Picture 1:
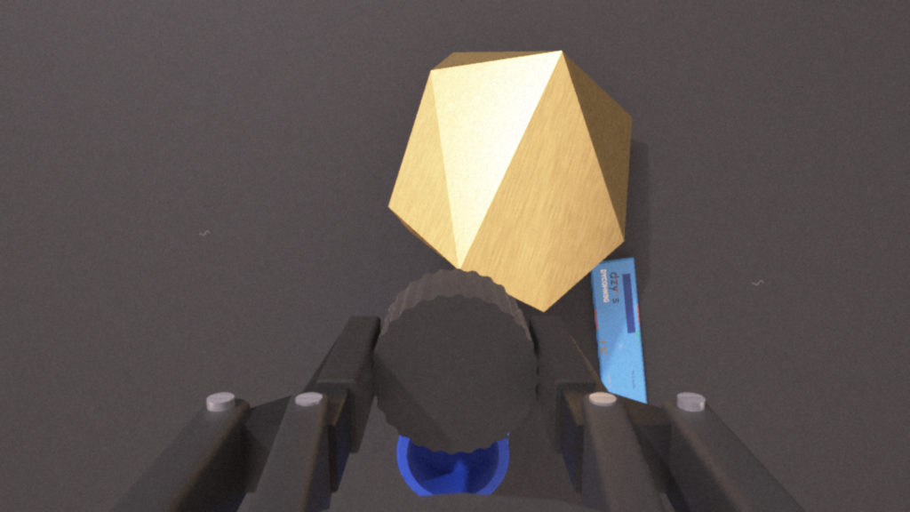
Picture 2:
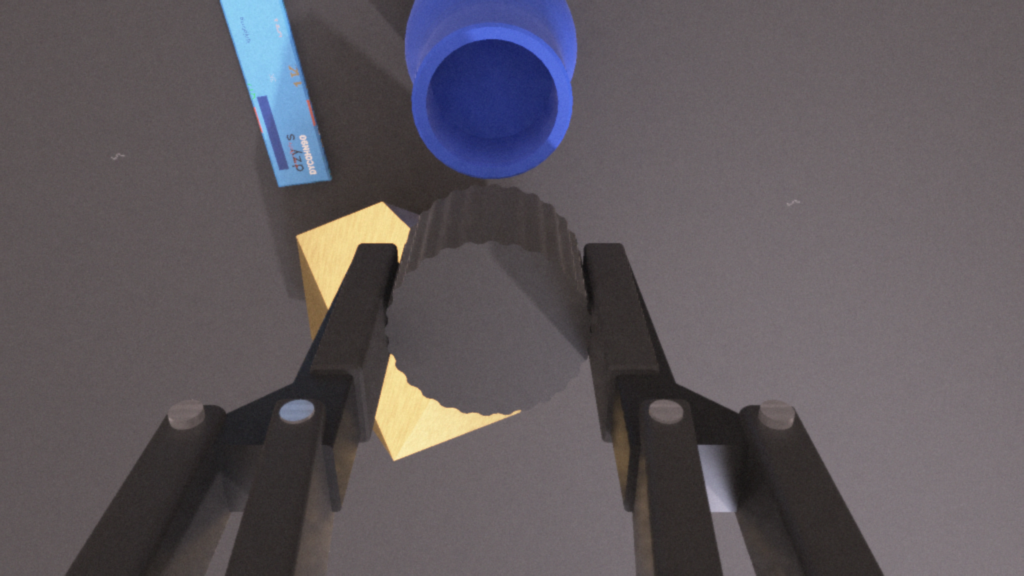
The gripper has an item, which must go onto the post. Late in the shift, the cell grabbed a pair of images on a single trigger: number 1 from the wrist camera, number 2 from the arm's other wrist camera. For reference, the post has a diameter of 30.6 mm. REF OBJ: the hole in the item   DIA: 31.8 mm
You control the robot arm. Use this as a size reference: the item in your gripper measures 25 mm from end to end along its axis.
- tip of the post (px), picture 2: x=492, y=106
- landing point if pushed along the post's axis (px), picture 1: x=454, y=335
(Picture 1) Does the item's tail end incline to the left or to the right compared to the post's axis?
right
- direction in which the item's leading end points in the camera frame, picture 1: [0.00, -0.20, 0.98]
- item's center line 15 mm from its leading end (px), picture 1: x=454, y=359
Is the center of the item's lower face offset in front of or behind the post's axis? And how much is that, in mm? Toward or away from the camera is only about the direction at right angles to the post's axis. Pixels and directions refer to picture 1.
33.4 mm in front
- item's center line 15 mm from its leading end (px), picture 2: x=490, y=304
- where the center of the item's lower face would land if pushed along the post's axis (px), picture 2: x=491, y=259
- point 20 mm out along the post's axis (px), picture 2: x=493, y=145
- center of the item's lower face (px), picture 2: x=491, y=267
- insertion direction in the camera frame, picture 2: [-0.03, -0.53, 0.85]
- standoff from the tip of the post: 3.3 mm
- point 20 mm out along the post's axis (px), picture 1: x=450, y=492
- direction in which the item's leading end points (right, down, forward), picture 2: [0.00, -0.49, 0.87]
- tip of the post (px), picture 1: x=452, y=455
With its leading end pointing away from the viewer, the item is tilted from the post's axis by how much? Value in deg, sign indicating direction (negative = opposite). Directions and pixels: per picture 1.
-2.3
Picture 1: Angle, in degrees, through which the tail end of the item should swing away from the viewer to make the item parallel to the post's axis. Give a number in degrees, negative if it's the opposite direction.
-2.3
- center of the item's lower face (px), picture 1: x=454, y=339
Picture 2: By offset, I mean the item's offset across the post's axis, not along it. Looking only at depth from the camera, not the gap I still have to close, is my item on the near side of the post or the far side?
It's on the far side.
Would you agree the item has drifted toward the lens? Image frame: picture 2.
No
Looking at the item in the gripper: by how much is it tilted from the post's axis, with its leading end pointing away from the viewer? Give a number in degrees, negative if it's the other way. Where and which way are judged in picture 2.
2.4
